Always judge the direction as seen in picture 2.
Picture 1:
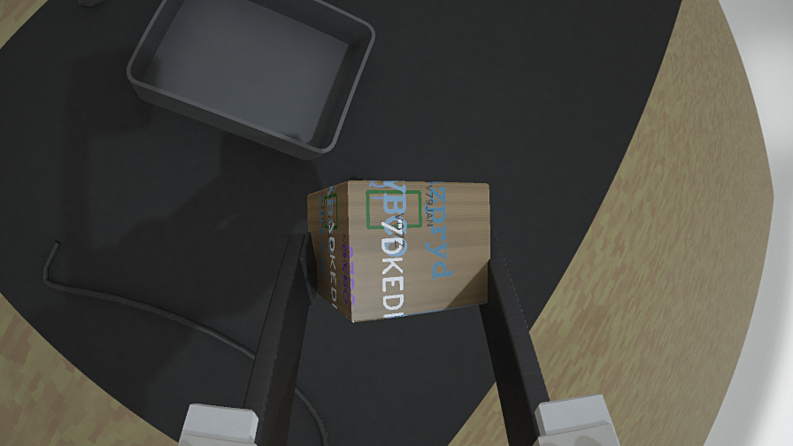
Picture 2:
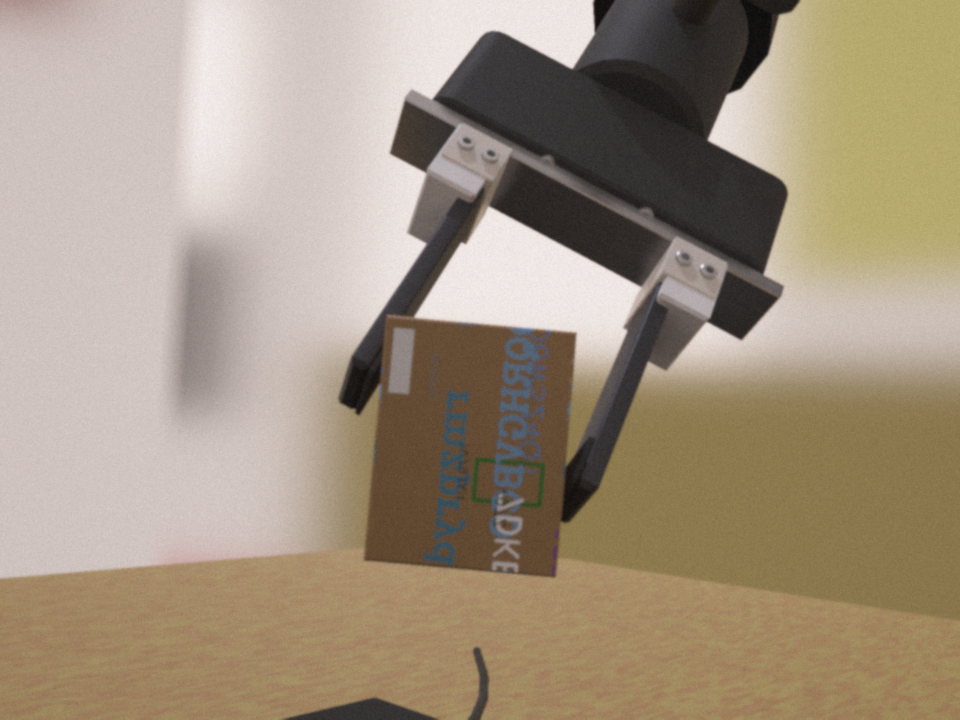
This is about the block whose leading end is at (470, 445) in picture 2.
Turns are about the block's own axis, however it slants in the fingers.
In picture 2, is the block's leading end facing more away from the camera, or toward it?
Toward
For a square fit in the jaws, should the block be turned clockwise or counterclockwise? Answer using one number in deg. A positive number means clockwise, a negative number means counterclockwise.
23
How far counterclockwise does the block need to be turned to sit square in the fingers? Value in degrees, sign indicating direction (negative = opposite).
-23
